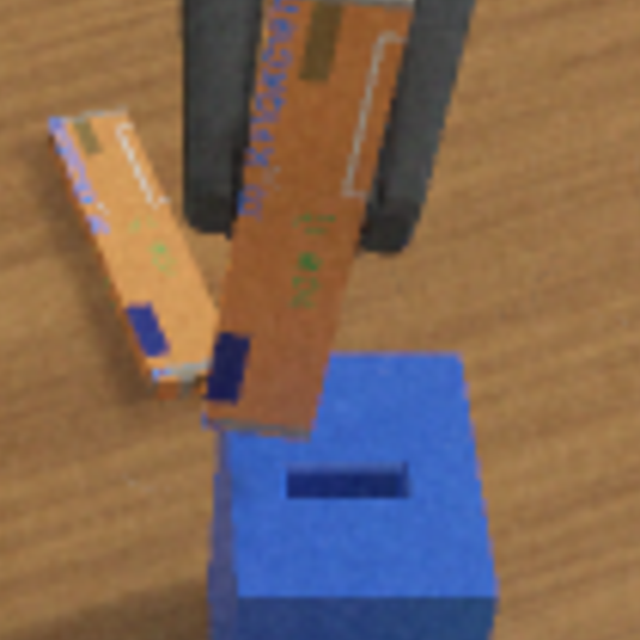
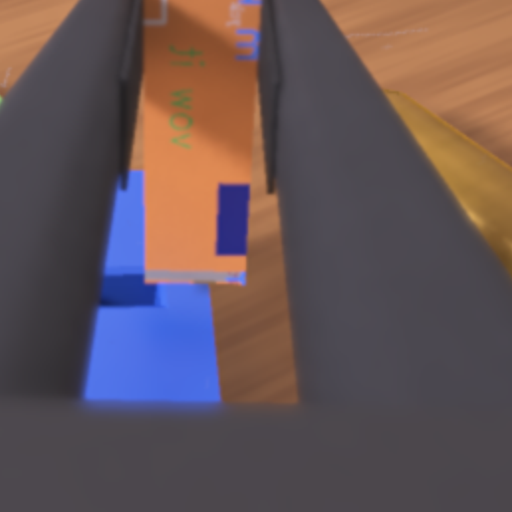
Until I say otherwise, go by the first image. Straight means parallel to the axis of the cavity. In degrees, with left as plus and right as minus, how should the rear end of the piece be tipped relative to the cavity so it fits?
+4°
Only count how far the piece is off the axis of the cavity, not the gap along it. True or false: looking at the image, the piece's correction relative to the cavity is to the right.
True
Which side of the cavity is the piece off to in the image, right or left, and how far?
Left, 13 mm
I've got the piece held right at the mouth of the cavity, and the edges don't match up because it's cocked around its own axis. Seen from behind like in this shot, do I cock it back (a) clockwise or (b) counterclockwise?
b
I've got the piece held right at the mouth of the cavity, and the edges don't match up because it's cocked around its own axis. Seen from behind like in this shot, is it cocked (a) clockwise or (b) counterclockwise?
a
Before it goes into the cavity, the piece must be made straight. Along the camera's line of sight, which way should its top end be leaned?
Away from the camera
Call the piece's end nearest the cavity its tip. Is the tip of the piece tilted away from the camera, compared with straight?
Yes
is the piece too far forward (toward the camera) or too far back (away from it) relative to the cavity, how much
too far back, 1 mm
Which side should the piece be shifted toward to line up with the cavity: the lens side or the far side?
the lens side
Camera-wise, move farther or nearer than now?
Nearer
